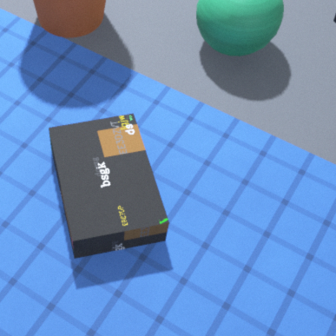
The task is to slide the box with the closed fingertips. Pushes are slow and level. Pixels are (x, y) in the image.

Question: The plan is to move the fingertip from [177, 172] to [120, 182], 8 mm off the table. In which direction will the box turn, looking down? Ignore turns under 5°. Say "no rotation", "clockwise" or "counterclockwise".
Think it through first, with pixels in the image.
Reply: In the image, it goes mostly left.
The center of mass is at [105, 182].
The push's line passes through the center of mass.
Pushing left, through the center of mass, slides it with almost no turn.
Answer: no rotation
